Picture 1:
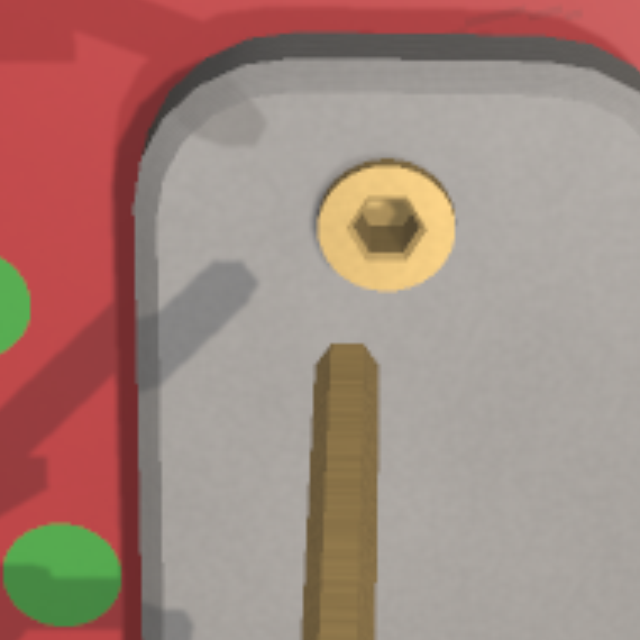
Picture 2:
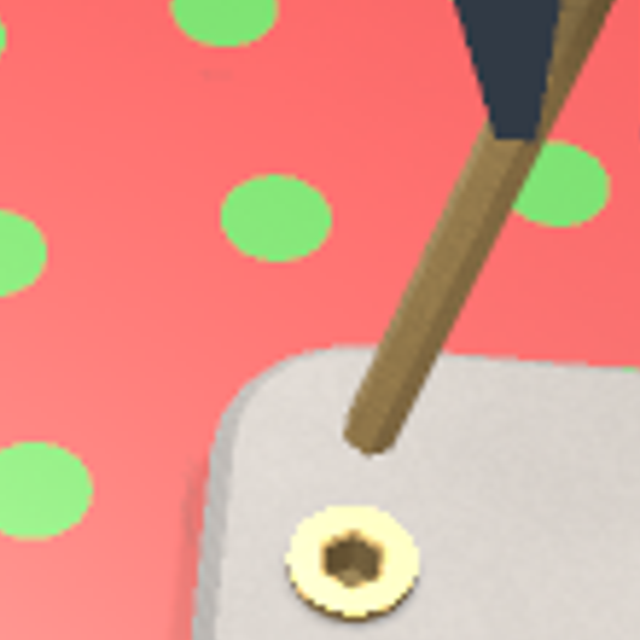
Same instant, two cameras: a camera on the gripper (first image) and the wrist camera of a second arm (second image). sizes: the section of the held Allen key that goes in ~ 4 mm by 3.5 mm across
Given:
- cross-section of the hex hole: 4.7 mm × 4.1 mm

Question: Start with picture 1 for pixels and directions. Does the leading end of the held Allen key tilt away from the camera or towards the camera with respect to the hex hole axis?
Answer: Towards

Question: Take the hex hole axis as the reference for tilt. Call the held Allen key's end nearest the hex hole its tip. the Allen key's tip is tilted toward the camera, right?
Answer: yes

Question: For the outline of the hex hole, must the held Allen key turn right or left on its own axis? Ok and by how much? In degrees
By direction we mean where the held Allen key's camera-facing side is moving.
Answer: 0 degrees
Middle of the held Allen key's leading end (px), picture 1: (347, 363)
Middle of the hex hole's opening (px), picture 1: (386, 229)
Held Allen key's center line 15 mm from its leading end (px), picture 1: (341, 534)
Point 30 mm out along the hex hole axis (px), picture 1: (386, 449)
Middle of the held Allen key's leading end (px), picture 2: (367, 435)
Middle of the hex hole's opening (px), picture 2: (352, 559)
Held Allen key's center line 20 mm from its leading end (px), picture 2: (448, 267)
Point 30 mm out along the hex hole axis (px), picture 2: (379, 316)
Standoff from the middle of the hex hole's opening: 20 mm
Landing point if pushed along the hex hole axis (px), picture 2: (351, 586)
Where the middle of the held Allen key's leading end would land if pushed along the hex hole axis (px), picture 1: (351, 229)
